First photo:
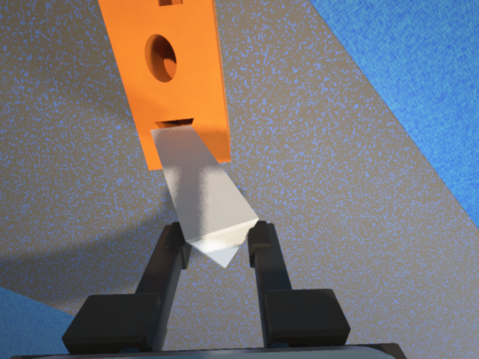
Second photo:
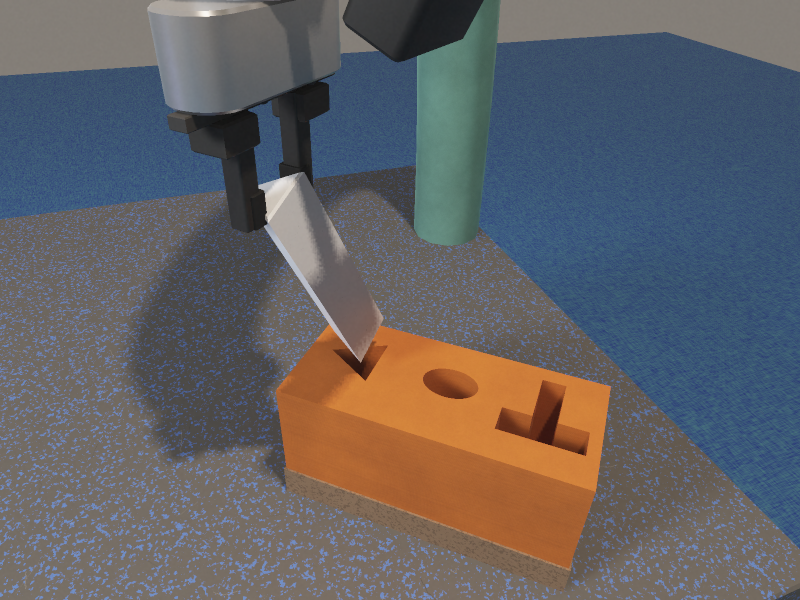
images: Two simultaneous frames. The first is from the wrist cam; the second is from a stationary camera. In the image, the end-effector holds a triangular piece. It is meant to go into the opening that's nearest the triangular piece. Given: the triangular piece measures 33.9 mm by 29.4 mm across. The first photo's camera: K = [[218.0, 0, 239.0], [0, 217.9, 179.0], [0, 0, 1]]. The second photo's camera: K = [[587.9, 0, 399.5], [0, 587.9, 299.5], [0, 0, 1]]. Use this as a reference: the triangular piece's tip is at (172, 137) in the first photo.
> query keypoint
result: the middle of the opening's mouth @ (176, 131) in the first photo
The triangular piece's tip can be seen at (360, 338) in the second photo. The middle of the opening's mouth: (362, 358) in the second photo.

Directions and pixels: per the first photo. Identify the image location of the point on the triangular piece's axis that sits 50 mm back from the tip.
(185, 164)

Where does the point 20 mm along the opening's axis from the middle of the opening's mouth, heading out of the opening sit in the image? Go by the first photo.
(171, 136)

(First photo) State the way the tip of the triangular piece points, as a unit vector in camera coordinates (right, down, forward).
[-0.42, -0.53, 0.74]

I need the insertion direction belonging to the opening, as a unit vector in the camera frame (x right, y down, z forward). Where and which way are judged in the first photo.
[-0.05, -0.43, 0.90]

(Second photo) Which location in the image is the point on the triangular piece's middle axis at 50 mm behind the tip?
(330, 290)

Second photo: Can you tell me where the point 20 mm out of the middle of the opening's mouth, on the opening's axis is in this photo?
(361, 334)

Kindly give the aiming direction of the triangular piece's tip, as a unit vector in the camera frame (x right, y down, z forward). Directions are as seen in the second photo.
[0.29, 0.59, 0.75]

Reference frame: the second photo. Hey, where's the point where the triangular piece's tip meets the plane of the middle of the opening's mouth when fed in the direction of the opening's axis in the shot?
(360, 356)

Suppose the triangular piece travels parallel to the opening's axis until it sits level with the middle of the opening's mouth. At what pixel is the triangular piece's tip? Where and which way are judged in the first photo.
(176, 133)

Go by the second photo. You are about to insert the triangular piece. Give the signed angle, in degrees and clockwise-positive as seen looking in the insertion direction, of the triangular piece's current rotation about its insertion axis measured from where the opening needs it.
+6°

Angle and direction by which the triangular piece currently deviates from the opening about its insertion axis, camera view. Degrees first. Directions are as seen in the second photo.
6° clockwise

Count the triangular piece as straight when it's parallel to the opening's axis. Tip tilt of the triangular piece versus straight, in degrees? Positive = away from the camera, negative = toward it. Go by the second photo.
+15°

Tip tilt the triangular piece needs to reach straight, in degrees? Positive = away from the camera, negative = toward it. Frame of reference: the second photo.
-15°

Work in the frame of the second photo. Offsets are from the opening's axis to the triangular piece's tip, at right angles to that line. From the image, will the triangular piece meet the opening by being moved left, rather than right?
No

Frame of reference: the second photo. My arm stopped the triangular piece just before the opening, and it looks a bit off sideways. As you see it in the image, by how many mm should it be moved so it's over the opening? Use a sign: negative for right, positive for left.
-1.1 mm

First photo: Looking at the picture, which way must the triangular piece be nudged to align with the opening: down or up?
Up

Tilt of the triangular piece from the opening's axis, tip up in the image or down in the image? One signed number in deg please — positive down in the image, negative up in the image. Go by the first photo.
-9

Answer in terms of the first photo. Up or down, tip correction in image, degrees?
Down 9°
